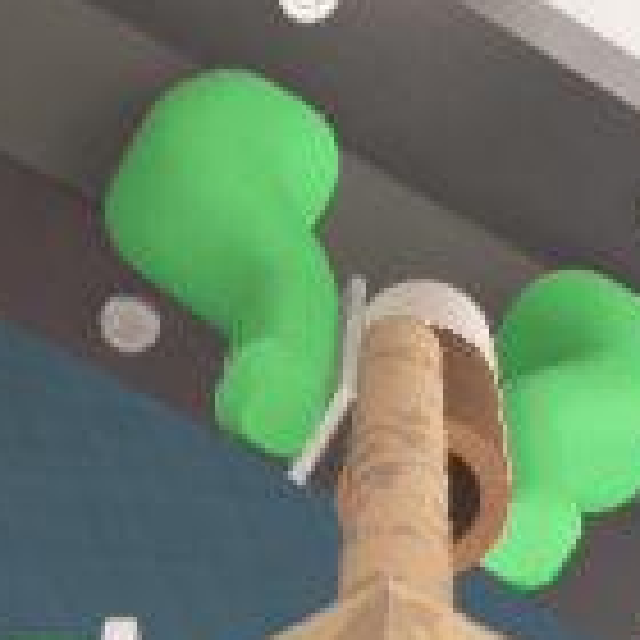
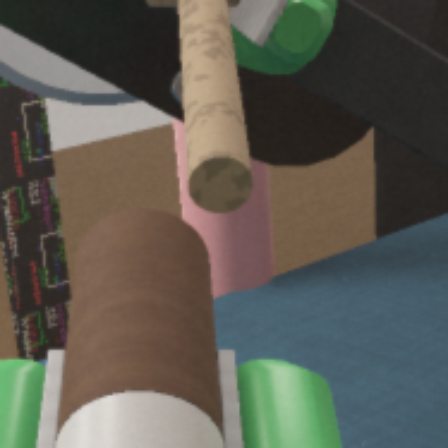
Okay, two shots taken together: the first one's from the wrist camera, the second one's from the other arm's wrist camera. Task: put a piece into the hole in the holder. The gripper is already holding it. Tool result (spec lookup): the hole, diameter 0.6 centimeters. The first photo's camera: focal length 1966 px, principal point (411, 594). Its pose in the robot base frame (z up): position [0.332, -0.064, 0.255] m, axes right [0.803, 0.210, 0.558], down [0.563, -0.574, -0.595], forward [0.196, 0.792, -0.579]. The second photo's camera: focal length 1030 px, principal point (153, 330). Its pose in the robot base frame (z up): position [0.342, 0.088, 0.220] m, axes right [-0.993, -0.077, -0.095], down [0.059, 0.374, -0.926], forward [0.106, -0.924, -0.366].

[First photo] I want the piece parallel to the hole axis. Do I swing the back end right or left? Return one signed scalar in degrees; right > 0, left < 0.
0.0
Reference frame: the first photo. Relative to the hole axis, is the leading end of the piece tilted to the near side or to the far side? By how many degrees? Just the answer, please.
0.0°
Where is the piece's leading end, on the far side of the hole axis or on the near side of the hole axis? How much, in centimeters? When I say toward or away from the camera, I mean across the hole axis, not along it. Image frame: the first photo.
0.80 cm to the near side
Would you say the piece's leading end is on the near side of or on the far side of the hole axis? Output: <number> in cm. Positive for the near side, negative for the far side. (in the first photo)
0.80
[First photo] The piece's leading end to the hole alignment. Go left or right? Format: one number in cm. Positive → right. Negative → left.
0.12
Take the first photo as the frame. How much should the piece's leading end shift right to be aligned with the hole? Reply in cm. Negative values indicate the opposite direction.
0.12
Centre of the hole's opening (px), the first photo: (423, 499)
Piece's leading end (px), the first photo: (399, 355)
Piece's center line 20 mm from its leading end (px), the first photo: (397, 492)
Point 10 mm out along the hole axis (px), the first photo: (424, 573)
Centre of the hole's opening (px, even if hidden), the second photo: (142, 266)
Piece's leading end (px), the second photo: (220, 185)
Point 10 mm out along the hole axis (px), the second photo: (143, 190)
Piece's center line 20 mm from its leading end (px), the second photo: (207, 56)
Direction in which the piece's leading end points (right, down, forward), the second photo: [0.00, 0.63, -0.78]
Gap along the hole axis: 0.01 cm
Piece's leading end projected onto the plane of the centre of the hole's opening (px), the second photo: (220, 186)
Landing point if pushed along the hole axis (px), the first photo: (399, 354)
